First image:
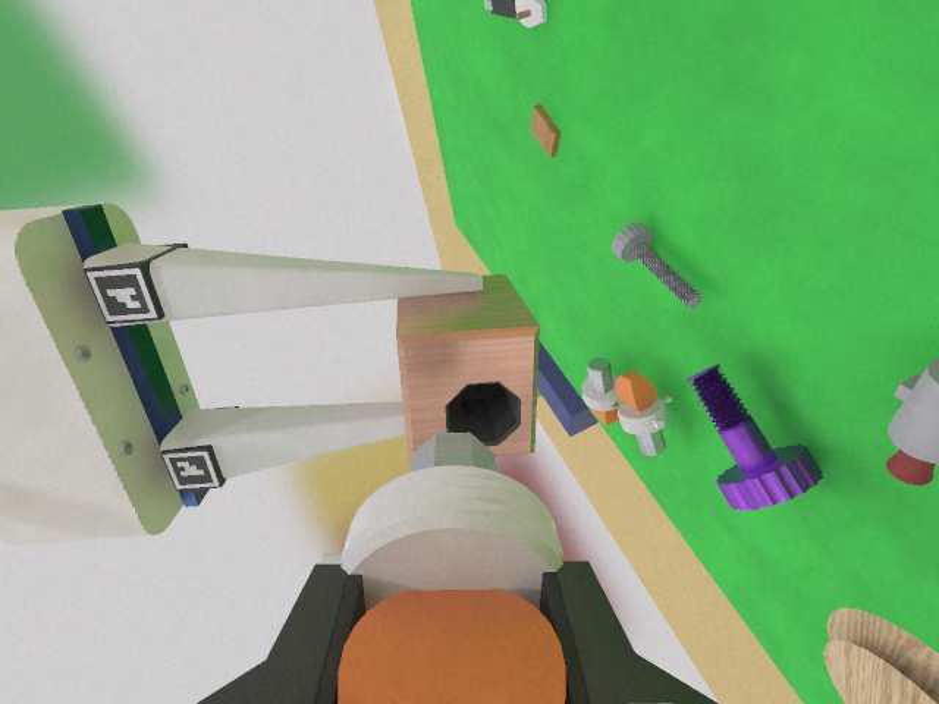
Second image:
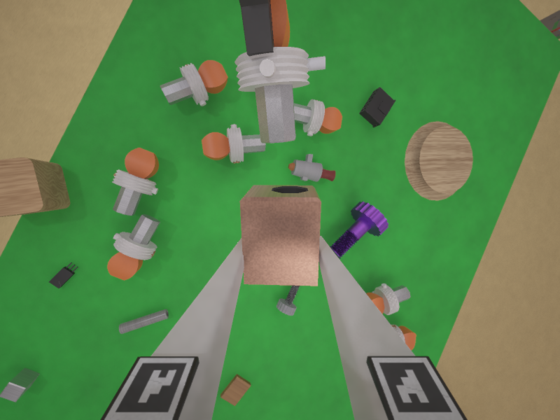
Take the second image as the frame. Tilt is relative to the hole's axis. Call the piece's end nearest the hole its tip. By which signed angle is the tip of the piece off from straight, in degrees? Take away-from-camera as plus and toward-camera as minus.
+5°
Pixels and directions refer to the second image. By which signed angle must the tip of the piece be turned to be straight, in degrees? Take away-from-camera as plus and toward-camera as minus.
-5°
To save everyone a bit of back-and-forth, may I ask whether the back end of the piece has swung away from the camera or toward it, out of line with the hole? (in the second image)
Toward
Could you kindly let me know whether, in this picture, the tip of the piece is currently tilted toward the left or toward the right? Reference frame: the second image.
The tip is tilted toward the right.
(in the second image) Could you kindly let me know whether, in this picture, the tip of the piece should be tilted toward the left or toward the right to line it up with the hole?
The tip should be tilted toward the left.
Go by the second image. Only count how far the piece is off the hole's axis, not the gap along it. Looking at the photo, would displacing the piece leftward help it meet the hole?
No
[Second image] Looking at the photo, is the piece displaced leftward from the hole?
Yes
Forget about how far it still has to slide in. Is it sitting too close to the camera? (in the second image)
Yes
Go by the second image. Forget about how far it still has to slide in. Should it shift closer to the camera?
No
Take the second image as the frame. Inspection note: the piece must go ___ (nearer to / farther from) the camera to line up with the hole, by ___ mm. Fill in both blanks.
Farther from, 10.9 mm
